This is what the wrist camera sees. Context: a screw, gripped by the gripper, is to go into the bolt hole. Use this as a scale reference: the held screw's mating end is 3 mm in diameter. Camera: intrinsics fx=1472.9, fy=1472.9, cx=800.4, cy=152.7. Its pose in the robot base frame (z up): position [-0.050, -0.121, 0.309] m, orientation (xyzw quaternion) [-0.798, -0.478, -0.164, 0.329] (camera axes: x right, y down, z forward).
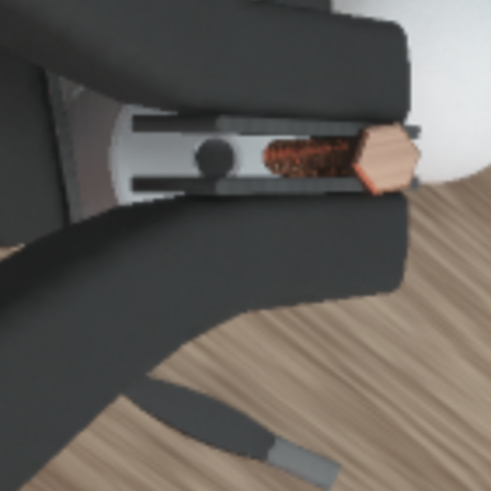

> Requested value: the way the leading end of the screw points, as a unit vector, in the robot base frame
[-0.37, 0.06, -0.93]

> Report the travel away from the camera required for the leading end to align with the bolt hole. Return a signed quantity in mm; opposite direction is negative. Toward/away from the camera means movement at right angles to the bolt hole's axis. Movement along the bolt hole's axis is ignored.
-0.2

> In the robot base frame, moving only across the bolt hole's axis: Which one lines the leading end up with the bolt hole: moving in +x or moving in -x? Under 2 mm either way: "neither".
neither

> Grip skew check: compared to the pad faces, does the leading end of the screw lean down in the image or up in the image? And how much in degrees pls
0°

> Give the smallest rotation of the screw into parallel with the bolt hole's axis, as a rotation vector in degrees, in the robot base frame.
[-3, 1, 1]

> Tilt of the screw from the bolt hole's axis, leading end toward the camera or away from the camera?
away

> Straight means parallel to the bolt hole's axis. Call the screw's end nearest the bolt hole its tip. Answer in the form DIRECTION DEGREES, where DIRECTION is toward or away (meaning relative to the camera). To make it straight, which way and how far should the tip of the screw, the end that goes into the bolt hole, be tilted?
toward 4

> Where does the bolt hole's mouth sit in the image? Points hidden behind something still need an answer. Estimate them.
(217,158)

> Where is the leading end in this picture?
(279,157)

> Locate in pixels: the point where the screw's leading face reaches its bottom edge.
(279,175)

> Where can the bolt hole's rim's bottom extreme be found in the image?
(217,178)

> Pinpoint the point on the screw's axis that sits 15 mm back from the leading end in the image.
(364,158)

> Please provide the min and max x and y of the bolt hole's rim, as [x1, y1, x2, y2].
[197, 137, 237, 178]

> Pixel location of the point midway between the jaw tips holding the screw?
(382,157)

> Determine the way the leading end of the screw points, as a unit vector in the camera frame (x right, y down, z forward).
[-0.68, 0.00, 0.74]

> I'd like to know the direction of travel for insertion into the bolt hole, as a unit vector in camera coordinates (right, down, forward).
[-0.72, 0.00, 0.69]

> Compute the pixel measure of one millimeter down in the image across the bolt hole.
11.7

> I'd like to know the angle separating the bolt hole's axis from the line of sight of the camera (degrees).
25°

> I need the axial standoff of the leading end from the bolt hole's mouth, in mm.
10.7 mm

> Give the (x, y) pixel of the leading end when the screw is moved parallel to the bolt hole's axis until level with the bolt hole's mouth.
(219,156)

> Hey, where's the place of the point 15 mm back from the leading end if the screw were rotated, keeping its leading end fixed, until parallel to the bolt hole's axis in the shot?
(376,158)
